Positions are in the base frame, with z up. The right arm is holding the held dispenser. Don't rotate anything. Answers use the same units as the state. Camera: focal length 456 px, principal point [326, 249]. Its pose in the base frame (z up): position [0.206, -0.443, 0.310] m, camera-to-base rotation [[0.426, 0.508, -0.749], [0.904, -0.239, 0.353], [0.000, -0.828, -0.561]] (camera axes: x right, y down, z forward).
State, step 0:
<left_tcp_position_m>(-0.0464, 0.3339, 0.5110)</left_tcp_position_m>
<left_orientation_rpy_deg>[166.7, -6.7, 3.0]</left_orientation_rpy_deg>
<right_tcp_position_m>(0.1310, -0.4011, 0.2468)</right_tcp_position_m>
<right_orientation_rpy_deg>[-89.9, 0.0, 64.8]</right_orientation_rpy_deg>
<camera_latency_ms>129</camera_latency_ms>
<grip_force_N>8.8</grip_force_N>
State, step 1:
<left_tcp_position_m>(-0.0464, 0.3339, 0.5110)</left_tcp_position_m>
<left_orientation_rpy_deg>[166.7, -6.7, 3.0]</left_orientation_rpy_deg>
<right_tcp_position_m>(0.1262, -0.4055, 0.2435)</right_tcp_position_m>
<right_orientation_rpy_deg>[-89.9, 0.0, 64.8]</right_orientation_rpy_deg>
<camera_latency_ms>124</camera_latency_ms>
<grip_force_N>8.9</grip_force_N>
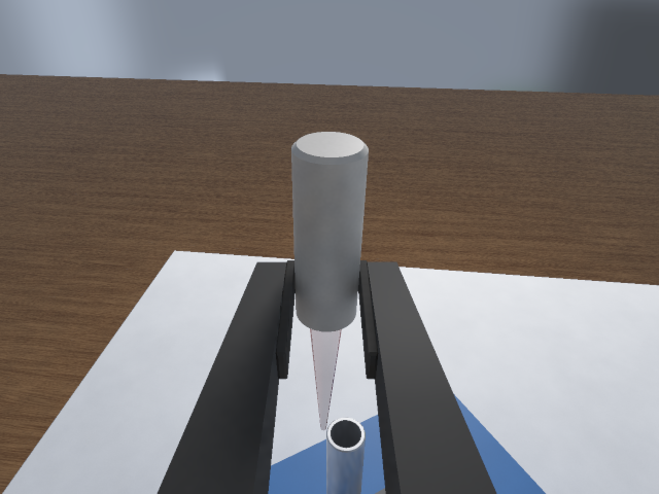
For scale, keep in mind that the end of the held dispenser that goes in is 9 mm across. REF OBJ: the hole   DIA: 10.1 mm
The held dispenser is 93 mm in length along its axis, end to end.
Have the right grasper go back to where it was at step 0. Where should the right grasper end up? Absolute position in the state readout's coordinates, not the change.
(0.1310, -0.4011, 0.2468)

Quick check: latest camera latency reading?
124 ms

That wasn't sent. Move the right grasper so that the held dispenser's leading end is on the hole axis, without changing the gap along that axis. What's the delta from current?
(0.0010, 0.0075, 0.0000)
